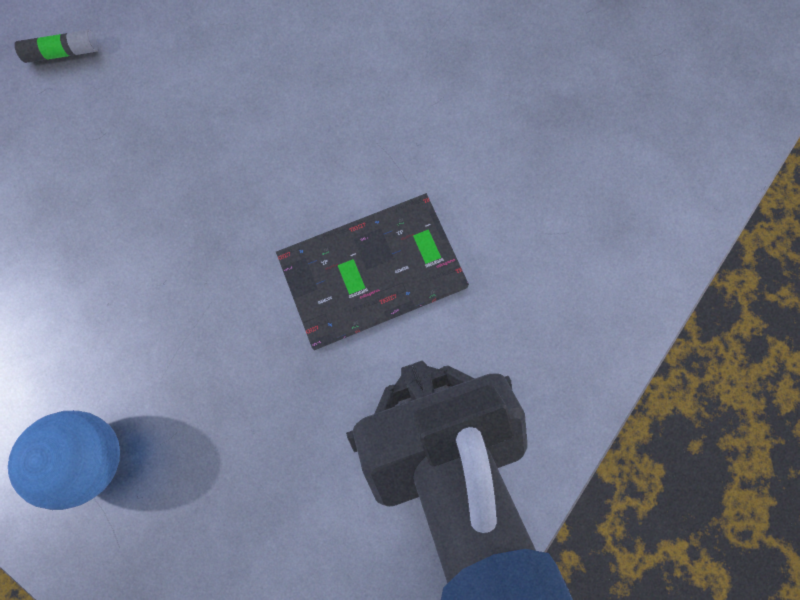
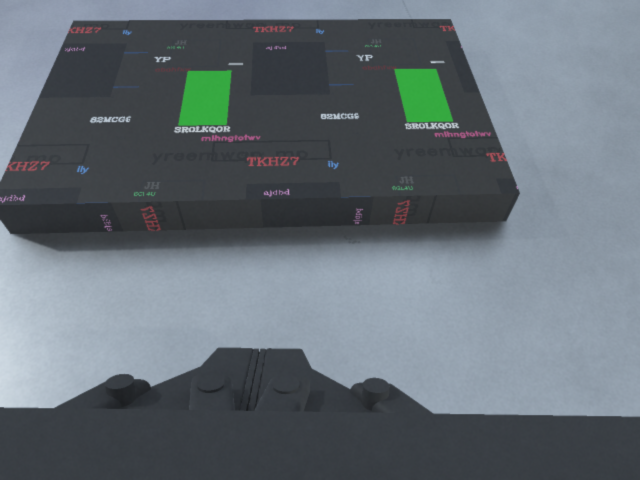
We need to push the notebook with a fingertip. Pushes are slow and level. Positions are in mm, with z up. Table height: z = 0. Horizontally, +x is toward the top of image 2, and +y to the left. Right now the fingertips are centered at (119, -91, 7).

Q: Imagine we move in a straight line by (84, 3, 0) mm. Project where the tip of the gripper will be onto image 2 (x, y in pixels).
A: (268, 111)

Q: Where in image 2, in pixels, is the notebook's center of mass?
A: (265, 109)

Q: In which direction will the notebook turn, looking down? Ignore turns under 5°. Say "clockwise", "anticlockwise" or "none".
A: none
